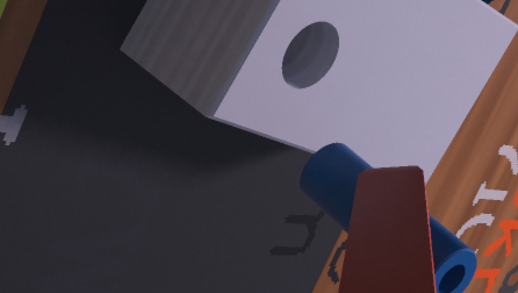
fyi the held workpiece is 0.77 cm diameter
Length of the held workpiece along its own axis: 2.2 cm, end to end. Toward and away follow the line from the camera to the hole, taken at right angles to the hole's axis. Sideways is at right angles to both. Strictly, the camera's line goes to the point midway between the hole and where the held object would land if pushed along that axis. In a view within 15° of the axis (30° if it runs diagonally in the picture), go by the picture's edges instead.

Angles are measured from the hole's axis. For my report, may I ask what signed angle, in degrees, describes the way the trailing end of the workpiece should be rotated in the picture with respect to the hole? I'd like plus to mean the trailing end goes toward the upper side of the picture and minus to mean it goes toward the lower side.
+3°
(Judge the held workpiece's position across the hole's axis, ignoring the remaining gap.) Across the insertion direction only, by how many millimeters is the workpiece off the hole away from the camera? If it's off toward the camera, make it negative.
+5 mm
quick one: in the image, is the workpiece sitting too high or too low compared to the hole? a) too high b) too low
b
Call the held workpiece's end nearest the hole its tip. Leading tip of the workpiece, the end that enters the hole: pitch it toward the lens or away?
Toward the lens
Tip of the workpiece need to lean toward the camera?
Yes
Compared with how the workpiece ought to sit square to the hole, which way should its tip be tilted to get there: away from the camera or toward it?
Toward it
